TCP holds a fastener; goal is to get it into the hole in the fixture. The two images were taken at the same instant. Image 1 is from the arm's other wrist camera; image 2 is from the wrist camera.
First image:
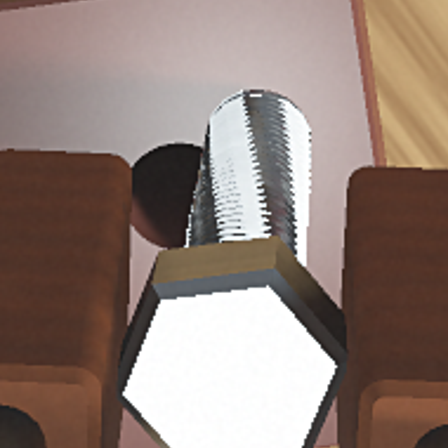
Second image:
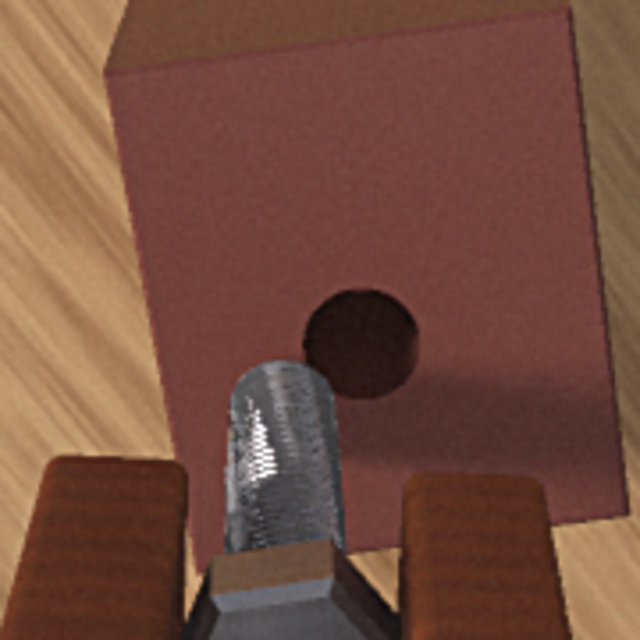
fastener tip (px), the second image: (282, 407)
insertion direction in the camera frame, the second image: [-0.04, -0.41, 0.91]

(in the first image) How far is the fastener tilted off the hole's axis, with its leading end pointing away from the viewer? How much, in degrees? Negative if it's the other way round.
+2

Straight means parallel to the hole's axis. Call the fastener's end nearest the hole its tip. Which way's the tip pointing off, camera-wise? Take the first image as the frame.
Away from the camera.
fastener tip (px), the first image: (259, 138)
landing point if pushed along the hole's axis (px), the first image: (259, 137)

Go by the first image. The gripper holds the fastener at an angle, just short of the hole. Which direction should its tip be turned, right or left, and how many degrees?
Left, 2 degrees

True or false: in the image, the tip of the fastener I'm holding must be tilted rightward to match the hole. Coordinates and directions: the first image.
False
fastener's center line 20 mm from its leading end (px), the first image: (243, 264)
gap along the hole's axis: 0.3 mm

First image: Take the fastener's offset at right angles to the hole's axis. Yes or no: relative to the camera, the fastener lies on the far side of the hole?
No
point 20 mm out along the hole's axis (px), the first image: (167, 341)
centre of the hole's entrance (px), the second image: (361, 344)
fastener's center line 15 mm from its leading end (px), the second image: (284, 513)
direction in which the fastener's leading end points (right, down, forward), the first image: [-0.02, -0.37, 0.93]
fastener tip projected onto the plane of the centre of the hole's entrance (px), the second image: (282, 405)
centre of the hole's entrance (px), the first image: (180, 197)

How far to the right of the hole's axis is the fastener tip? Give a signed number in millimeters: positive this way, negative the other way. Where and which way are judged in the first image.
+4.1

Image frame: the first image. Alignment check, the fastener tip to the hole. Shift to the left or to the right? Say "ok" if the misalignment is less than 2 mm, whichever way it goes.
left
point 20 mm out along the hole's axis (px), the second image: (364, 470)

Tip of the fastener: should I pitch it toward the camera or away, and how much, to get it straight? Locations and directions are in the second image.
Away, 2°

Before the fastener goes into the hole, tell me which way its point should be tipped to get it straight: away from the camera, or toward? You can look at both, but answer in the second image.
Away
